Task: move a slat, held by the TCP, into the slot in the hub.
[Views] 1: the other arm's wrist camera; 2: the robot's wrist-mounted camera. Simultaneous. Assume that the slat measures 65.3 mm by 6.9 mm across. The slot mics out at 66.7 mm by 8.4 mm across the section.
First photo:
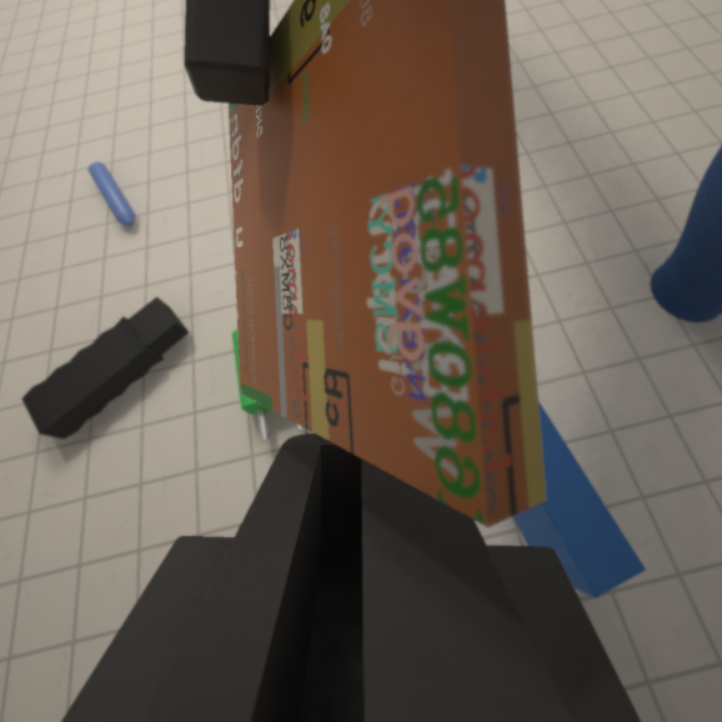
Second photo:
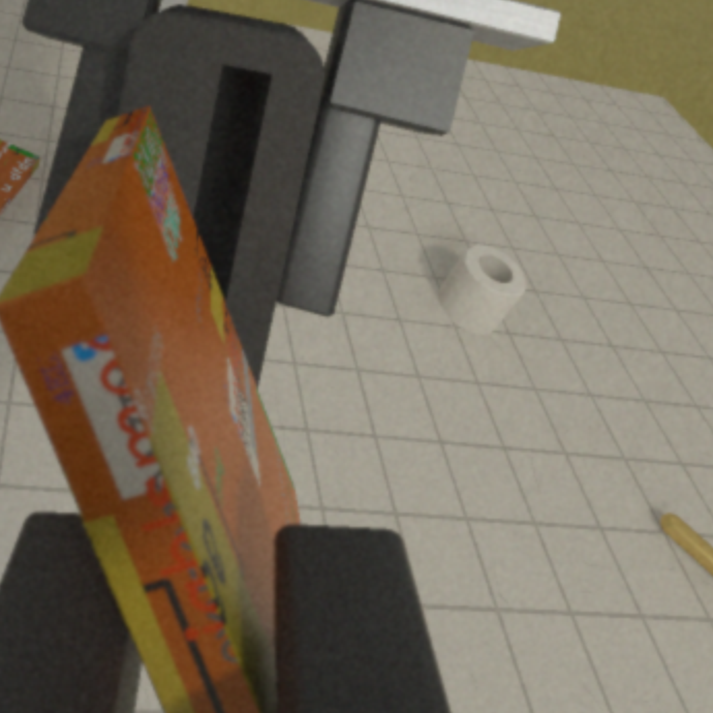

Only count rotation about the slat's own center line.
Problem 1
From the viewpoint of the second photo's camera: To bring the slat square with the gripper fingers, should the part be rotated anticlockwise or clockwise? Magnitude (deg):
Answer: 19.6 deg clockwise
